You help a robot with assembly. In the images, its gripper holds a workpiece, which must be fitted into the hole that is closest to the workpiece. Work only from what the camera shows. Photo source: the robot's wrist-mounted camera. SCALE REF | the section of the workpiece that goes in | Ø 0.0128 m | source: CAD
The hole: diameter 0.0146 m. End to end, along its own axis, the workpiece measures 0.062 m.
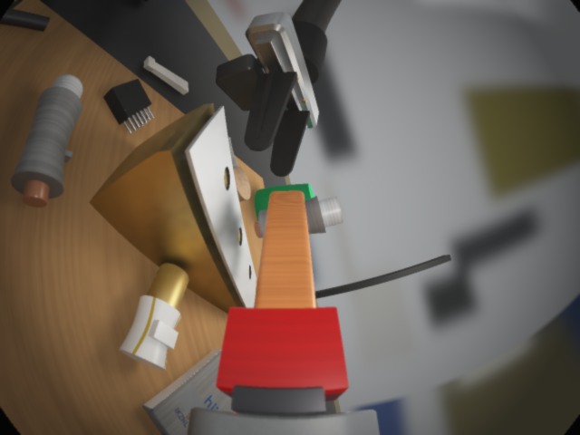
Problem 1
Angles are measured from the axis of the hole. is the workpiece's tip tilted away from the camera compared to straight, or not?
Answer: yes

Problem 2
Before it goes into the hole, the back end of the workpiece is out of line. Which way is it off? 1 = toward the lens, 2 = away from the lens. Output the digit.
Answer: 1

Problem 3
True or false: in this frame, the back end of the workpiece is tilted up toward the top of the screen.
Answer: True

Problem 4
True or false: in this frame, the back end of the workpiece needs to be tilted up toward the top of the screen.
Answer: False

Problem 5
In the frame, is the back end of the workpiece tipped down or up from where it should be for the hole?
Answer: up

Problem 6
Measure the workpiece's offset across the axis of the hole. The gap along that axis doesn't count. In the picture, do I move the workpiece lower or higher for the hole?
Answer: Move it lower in the picture.

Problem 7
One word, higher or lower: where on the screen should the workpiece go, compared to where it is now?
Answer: lower
